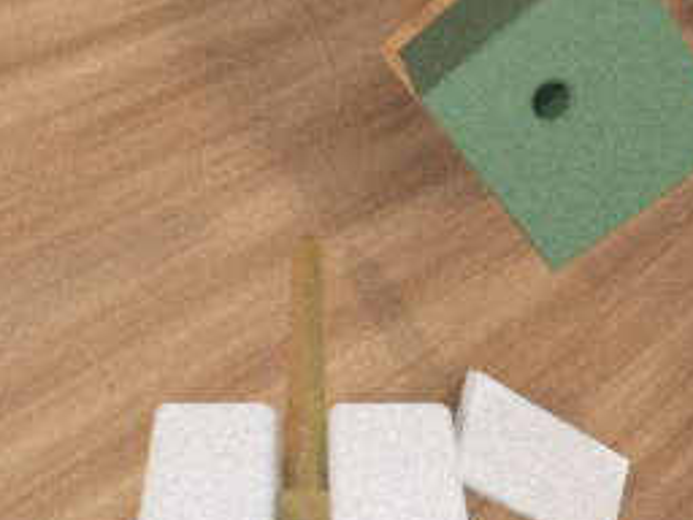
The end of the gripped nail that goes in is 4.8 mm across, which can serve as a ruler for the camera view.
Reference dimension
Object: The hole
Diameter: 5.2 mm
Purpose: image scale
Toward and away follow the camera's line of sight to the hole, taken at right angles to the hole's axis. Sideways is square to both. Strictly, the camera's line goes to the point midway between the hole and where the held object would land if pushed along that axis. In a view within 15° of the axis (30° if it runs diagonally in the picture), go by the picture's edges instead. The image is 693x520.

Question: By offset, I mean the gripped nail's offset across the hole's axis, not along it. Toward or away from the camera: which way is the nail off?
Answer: Away from the camera
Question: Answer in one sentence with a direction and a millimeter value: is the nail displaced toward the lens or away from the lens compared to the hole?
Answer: It is displaced 3.9 mm away from the lens.
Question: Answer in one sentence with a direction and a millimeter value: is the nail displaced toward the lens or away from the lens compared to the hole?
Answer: It is displaced 3.9 mm away from the lens.
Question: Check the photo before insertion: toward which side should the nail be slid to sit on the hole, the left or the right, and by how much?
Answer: The right, 37.6 mm
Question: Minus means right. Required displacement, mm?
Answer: -37.6 mm
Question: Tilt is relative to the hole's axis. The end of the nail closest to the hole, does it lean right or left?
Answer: It leans right.
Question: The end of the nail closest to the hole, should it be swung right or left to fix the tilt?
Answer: It should be swung left.
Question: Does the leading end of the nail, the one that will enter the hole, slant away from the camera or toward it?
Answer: toward
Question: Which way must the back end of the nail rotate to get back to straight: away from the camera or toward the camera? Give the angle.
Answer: Toward the camera, 7.6°
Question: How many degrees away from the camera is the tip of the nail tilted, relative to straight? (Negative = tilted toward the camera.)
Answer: -7.6°
